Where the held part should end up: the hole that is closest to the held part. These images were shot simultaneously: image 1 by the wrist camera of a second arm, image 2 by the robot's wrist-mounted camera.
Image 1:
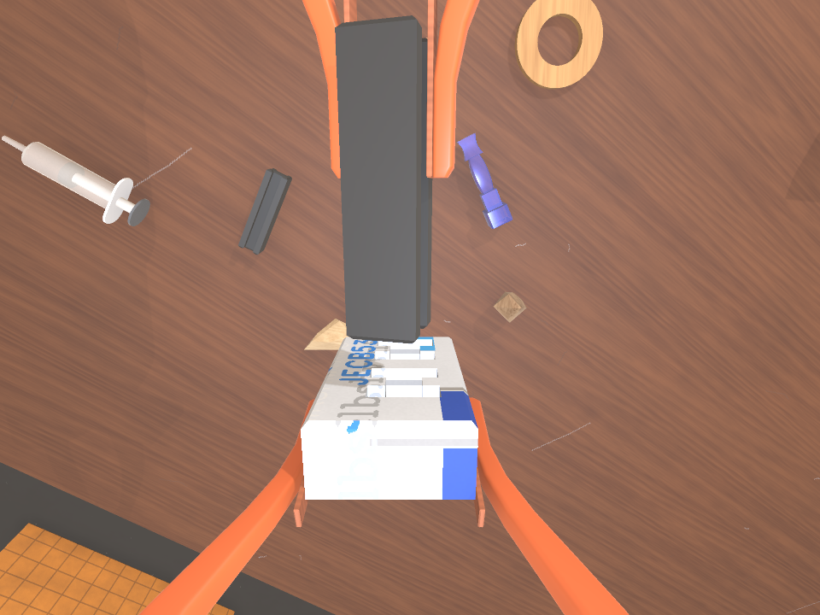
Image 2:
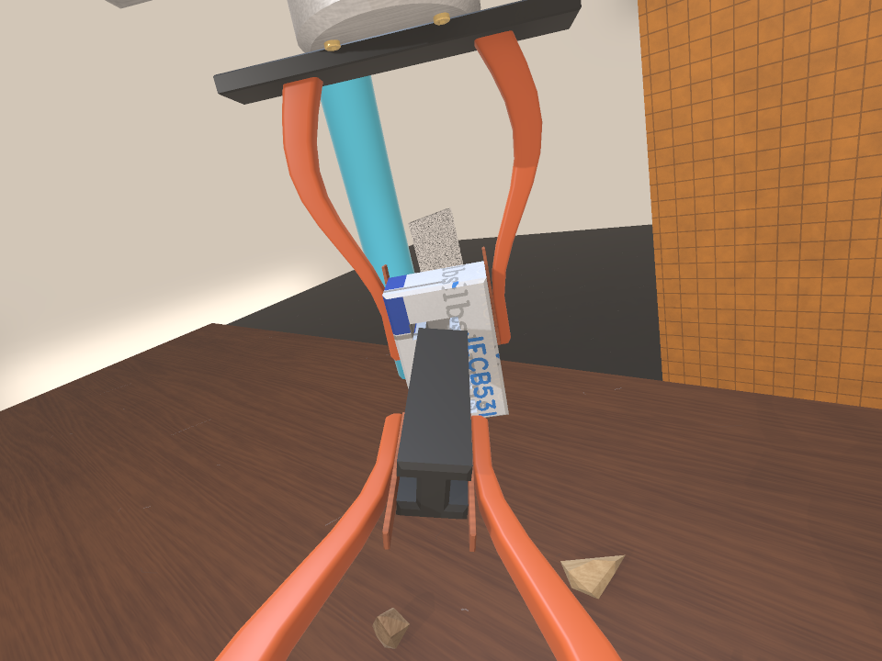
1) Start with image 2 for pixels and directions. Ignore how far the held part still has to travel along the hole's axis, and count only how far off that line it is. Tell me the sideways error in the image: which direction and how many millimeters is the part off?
Right, 1.4 mm
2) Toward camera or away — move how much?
5.6 mm away from the camera.
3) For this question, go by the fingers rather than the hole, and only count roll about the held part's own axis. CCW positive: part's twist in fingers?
-3.0°
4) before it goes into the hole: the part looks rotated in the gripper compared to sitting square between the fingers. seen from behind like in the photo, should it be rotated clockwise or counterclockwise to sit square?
counterclockwise
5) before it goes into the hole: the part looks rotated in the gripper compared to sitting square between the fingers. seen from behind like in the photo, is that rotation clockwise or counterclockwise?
clockwise
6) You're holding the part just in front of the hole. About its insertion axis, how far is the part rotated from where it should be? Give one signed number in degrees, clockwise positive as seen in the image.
+14.3°
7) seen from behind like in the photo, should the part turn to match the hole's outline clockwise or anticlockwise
anticlockwise
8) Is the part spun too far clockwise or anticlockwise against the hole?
clockwise
